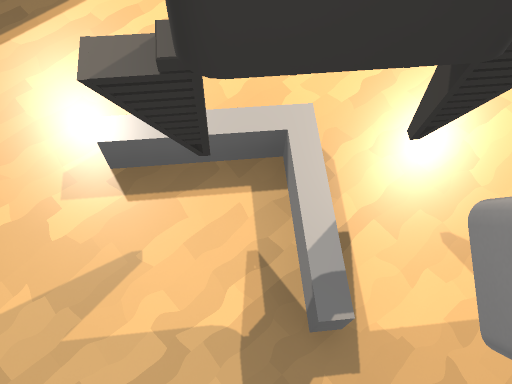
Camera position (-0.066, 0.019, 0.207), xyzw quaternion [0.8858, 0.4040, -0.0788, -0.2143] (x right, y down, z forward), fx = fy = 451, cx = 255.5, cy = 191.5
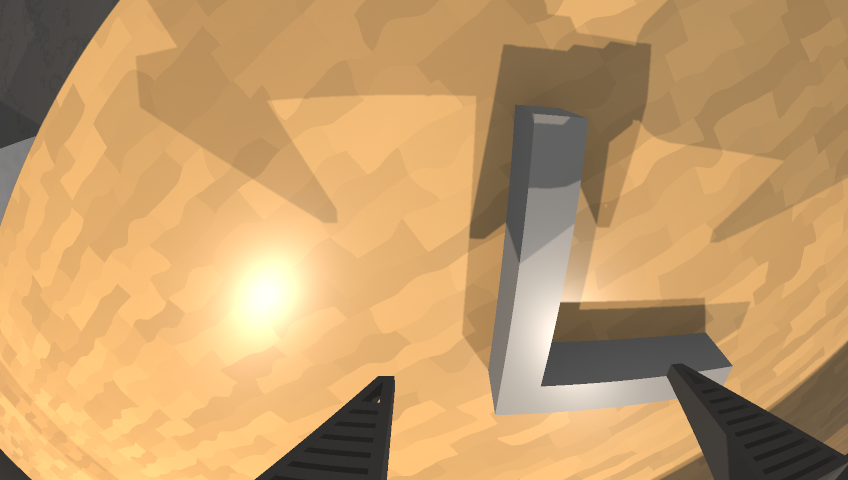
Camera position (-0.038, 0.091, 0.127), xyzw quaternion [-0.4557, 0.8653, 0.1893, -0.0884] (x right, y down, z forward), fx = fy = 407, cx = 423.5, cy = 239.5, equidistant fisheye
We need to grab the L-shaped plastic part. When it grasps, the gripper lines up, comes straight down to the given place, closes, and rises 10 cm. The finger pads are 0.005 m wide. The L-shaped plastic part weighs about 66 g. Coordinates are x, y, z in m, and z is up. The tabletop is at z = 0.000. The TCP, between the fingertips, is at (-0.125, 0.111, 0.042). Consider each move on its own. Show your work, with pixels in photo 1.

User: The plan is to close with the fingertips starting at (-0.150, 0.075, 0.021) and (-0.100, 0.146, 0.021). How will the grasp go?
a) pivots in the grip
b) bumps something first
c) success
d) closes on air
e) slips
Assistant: Open fingertips: (212, 174) and (393, 159)
Their height above the table: 0.021 m
Way in: clear.
The fingers overlap it by 0.004 m from their tips.
Width at the pads: 0.013 m
Once gripped, the pads press on it head-on.
Weight: about 66 g
Center of mass: (255, 175), 0.024 m horizontally from the middle of where it's gripped
The pads can hold that.
Answer: c

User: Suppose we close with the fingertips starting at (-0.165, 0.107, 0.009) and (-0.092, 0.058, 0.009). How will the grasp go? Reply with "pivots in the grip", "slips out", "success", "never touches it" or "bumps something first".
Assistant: Open fingertips: (243, 133) and (267, 298)
Their height above the table: 0.009 m
Way in: a finger hits the L-shaped plastic part at (248, 114).
Answer: bumps something first
